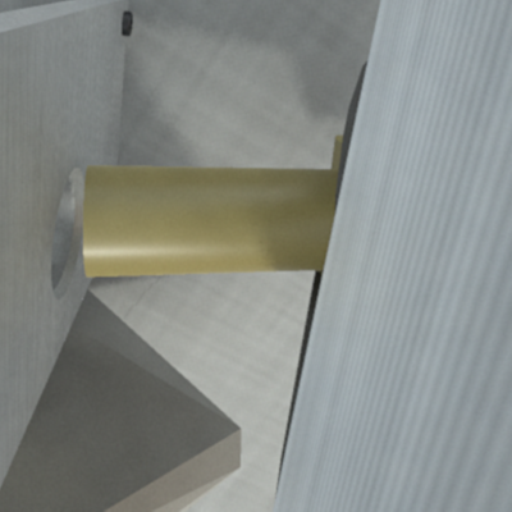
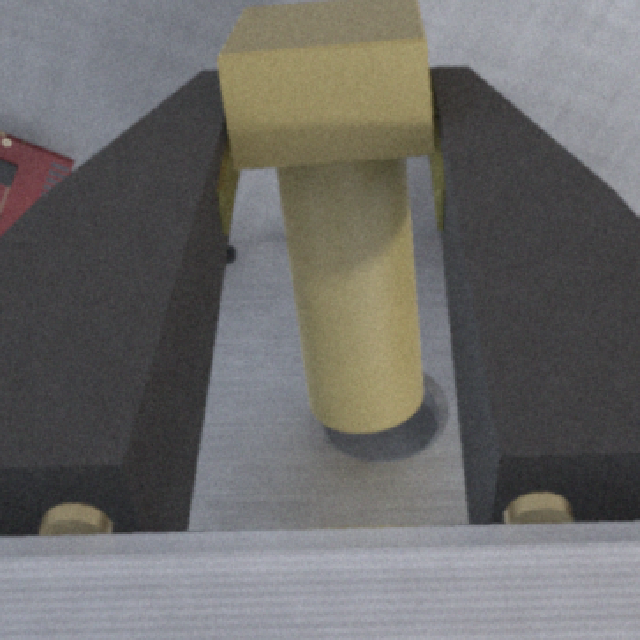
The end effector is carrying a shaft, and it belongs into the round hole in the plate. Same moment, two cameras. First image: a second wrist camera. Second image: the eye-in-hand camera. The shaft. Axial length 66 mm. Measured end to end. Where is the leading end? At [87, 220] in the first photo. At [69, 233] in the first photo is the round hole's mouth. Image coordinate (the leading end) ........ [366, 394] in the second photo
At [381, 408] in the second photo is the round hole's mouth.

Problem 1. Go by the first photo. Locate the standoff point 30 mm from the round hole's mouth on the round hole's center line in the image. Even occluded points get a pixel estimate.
[234, 250]

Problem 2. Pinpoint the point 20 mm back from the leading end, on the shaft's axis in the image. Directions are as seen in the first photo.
[199, 220]

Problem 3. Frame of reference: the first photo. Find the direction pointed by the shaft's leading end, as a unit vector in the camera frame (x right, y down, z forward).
[-0.97, -0.01, -0.24]

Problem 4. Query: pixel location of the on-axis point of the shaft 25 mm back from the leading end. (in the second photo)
[352, 270]

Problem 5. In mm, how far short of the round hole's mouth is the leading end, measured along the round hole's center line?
2.9 mm

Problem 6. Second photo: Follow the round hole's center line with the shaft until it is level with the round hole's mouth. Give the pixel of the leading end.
[366, 406]

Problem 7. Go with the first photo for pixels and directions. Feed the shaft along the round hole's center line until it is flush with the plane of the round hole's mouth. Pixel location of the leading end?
[71, 218]

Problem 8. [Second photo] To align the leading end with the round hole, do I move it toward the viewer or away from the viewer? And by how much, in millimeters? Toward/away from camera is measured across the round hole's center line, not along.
toward, 0.6 mm

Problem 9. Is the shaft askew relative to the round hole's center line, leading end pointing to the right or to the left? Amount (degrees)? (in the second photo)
right, 4°

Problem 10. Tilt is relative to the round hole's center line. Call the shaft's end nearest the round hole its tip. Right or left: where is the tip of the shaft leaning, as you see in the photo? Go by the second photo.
right

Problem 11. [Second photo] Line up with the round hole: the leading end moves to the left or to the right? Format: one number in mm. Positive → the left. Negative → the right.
-2.6

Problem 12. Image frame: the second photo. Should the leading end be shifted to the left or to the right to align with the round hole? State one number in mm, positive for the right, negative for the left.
2.6

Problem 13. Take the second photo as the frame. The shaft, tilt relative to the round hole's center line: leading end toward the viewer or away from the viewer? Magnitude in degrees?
toward, 8°

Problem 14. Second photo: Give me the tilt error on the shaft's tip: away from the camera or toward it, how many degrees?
Toward the camera, 8°
